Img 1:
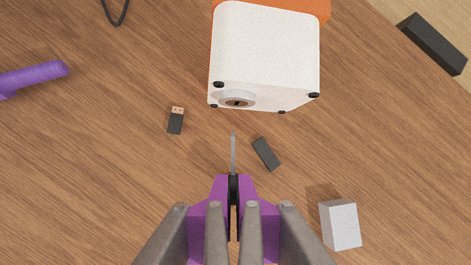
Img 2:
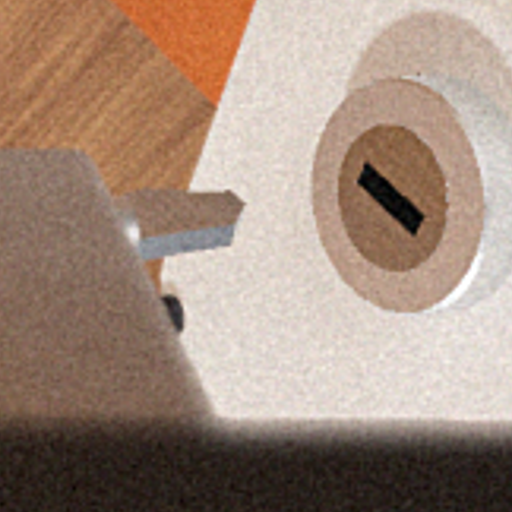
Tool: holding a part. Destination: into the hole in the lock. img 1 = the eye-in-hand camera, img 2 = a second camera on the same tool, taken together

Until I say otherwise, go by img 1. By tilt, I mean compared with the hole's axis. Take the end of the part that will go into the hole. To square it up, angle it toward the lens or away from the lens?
Away from the lens

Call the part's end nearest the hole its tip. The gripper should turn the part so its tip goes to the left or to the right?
So the tip goes to the right.

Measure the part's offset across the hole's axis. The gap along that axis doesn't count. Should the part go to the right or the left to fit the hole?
It should go to the right.

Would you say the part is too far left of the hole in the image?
Yes
